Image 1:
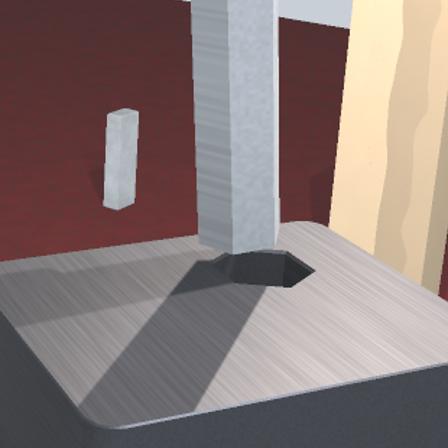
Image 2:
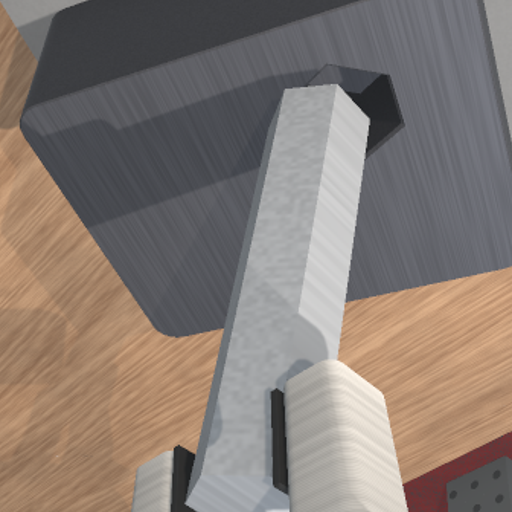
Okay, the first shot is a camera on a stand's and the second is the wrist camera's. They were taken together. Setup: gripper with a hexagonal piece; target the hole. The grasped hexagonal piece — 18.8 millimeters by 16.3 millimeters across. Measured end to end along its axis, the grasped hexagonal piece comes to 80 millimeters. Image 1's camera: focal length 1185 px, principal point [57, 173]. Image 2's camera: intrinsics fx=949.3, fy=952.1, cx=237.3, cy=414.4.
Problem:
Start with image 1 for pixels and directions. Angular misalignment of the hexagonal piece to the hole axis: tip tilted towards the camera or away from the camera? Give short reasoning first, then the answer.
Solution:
Tip at [239, 236]
30 mm back along its center line: [236, 105]
If it were straight, that would be at [250, 103]
The difference has a component of 2.1 px towards the camera
At about 1.29 px/mm, that's 2.1 / 1.29 = 1.6 mm
Its rear end leans asin(1.6 / 30) = 3° that way, so its tip points away from the camera
Final answer: Away
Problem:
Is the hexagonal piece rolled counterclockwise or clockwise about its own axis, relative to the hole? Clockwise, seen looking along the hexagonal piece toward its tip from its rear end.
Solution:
Counterclockwise
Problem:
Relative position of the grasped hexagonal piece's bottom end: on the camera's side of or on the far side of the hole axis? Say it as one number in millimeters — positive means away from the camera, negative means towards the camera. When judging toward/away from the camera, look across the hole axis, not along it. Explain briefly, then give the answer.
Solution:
Image 1: tip at [239, 236], hole at [261, 266]
Image 2: tip at [318, 124], hole at [345, 115]
Let g be the gap along the axis, d the offset away from image 1's camera, and s the offset to the right in image 1
s ≈ -5.4 mm
In image 1 it looks 6.1 mm out along the axis: 0.92 g + 0.39 d = 6.1
In image 2 it looks 1.3 mm out along the axis: 0.6 g - 0.77 d + 0.22 s = 1.3
Solving: g = 6.0 mm, d = 1.5 mm
Final answer: 1.5
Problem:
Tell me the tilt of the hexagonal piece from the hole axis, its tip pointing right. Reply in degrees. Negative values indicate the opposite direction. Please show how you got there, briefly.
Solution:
Tip at [239, 236]
30 mm back along its center line: [236, 105]
If it were straight, that would be at [250, 103]
The difference has a component of 12.9 px left
At about 4.84 px/mm, that's 12.9 / 4.84 = 2.7 mm
Its rear end leans asin(2.7 / 30) = 5° that way, so its tip points right
Final answer: 5
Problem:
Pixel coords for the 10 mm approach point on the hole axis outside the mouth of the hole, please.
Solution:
[265, 223]
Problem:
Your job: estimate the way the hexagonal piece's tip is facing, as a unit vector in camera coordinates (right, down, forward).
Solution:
[0.07, 0.93, 0.37]
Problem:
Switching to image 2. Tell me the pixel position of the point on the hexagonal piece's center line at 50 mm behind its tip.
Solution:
[279, 337]
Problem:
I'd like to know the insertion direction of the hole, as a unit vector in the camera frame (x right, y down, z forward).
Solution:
[0.07, -0.81, 0.58]
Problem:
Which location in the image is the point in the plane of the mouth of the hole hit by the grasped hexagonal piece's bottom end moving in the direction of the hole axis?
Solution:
[319, 103]
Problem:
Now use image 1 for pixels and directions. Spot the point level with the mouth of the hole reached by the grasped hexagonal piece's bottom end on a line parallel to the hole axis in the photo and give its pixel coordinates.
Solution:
[237, 261]
